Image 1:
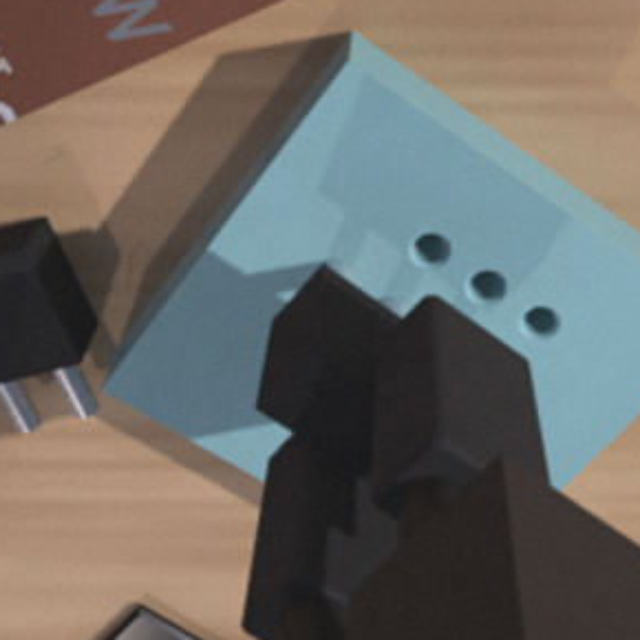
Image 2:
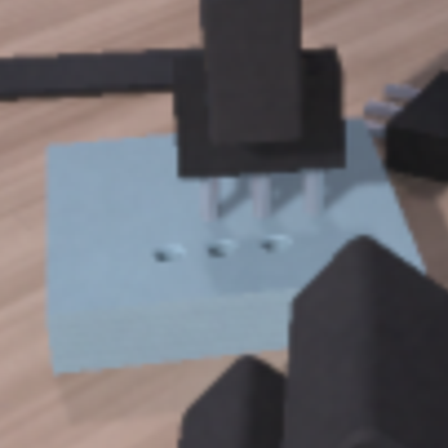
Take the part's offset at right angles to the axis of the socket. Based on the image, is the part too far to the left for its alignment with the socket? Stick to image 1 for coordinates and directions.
Yes
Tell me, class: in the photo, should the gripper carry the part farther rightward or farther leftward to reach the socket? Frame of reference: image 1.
It should carry it farther rightward.
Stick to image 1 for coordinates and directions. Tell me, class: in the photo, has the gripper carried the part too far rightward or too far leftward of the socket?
It has carried it too far leftward.
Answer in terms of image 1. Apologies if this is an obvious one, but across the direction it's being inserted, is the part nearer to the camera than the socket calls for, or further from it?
further
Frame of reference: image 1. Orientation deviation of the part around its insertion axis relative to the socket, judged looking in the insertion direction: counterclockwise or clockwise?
clockwise
